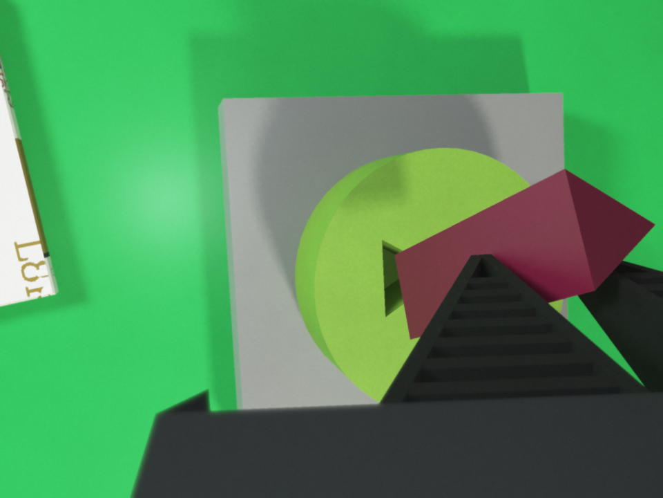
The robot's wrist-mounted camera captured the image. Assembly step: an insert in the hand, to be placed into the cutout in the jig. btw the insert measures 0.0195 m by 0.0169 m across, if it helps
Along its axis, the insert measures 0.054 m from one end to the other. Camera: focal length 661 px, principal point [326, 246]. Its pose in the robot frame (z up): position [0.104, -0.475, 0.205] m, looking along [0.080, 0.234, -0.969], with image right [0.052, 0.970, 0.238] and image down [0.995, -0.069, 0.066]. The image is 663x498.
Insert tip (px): [423, 294]
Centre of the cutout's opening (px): [404, 276]
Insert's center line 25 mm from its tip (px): [490, 269]
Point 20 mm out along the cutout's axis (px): [435, 286]
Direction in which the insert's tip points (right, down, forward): [-0.40, 0.26, 0.88]
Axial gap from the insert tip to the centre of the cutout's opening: 20.2 mm
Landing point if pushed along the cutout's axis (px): [393, 284]
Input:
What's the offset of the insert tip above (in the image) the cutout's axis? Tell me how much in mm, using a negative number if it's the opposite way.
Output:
-2.7
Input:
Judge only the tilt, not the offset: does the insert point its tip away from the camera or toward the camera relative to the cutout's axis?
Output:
Toward
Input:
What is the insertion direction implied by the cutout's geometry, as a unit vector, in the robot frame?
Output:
[0.00, 0.00, -1.00]
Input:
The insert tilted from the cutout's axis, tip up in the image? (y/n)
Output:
No
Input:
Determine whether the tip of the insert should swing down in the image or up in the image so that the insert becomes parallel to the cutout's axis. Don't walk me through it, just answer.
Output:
Up
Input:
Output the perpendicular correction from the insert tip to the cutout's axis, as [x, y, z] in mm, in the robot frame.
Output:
[-1.6, 3.1, 0.0]
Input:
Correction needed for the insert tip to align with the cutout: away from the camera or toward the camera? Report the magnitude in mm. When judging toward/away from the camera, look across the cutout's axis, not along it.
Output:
Away, 2.3 mm
